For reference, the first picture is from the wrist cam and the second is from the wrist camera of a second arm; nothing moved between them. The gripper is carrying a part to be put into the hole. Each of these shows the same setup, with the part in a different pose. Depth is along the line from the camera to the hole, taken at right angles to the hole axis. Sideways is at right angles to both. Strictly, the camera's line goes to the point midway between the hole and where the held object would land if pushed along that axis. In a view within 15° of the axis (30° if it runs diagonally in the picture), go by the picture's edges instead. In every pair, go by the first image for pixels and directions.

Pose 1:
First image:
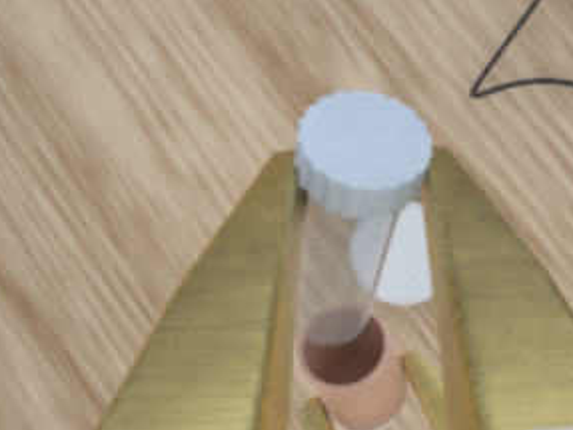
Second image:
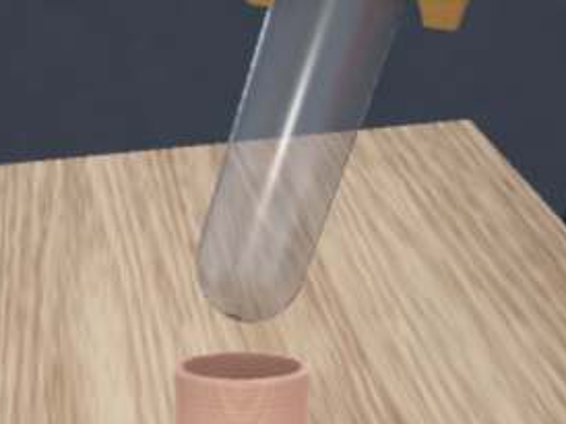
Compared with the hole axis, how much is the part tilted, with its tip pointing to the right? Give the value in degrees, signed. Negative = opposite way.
-18
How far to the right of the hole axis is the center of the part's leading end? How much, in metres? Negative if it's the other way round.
-0.002

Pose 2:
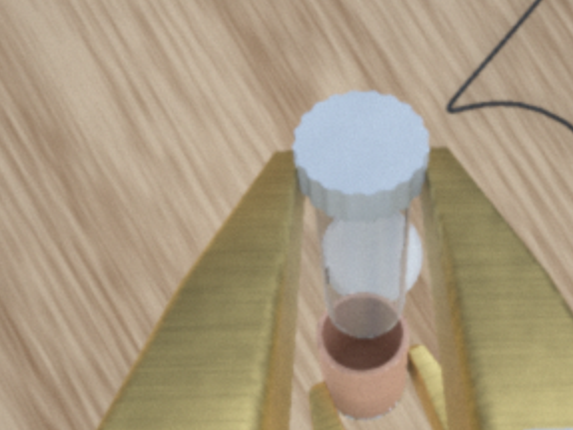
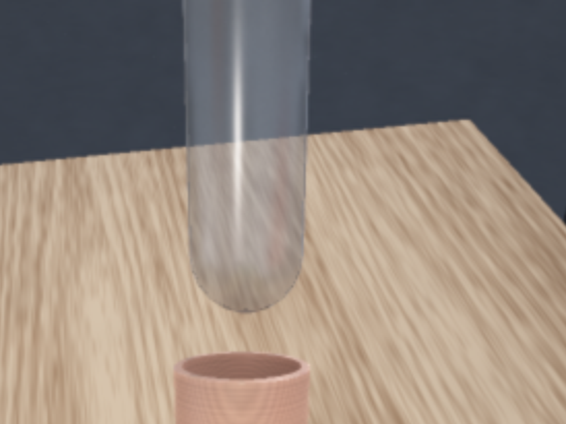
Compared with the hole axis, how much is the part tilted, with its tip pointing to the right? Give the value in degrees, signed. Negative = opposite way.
0
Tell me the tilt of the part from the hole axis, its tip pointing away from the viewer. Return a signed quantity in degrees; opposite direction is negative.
0
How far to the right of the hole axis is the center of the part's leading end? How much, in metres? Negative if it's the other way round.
+0.001

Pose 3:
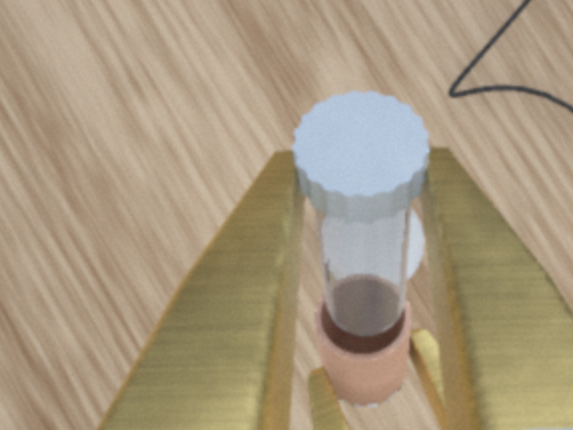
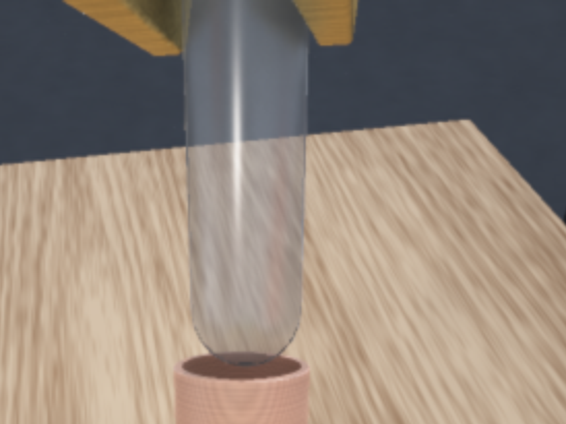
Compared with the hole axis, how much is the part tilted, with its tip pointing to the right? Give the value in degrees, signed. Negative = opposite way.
0
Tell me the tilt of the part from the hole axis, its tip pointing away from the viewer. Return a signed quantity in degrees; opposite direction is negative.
0
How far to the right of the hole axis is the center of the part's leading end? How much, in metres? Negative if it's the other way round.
+0.001

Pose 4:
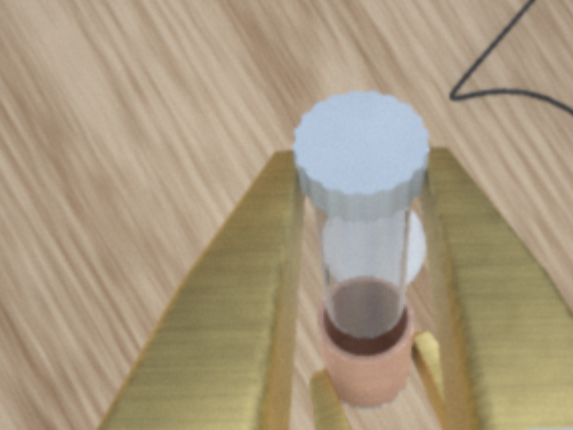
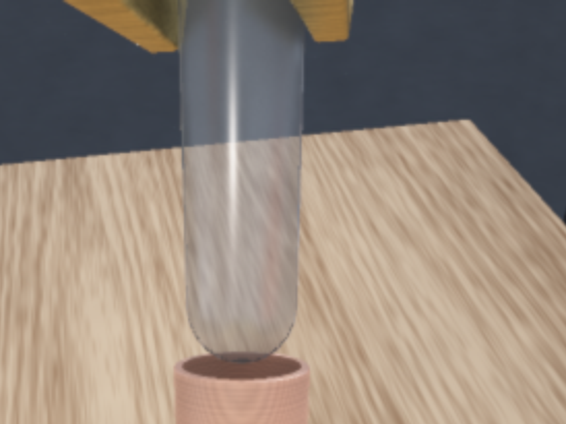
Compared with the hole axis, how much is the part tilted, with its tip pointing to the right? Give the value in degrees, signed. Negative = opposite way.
0
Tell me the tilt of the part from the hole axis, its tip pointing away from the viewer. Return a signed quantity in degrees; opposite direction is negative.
0
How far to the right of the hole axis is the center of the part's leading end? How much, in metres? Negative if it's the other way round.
0.000
